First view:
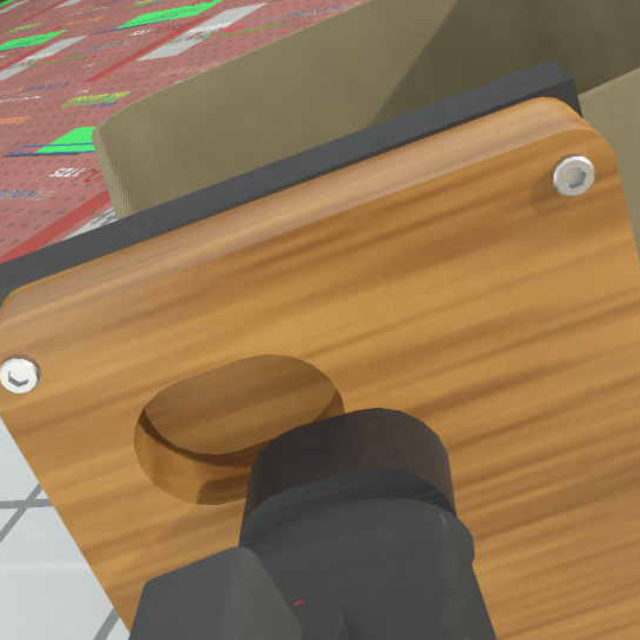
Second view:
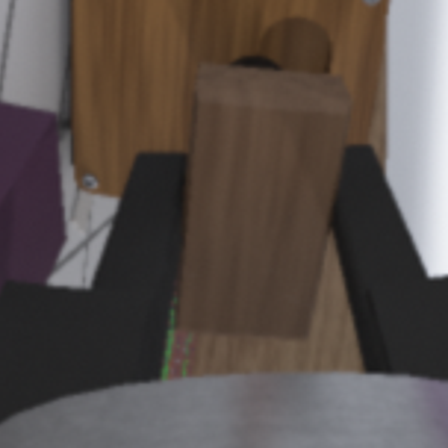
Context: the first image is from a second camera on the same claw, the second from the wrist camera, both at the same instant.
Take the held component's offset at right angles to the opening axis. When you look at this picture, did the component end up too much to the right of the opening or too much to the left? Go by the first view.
right
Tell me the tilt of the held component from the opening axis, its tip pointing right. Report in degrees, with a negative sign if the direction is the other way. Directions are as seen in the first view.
6
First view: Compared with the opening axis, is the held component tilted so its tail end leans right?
no
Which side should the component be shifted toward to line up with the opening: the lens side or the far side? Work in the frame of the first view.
the lens side
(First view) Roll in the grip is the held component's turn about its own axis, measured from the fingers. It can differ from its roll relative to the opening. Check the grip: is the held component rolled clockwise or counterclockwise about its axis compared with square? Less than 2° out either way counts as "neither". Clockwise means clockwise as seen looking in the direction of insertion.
clockwise
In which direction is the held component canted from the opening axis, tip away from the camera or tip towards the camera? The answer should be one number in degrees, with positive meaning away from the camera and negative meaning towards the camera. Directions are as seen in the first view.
2
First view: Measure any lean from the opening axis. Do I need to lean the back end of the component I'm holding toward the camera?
No.
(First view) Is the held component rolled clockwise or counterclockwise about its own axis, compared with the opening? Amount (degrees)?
1° clockwise
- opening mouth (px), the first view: (240, 432)
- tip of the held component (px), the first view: (349, 473)
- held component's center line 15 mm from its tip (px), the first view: (347, 541)
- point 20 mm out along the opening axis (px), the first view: (240, 525)
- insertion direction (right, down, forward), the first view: [-0.07, -0.45, 0.89]
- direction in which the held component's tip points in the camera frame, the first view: [0.04, -0.42, 0.91]
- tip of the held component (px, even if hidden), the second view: (251, 98)
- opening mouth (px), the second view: (294, 63)
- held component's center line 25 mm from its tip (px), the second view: (253, 134)
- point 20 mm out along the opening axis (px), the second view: (293, 94)
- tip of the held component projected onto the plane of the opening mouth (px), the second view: (252, 95)
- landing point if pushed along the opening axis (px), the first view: (348, 467)
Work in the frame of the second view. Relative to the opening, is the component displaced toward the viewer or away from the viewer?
Away from the viewer
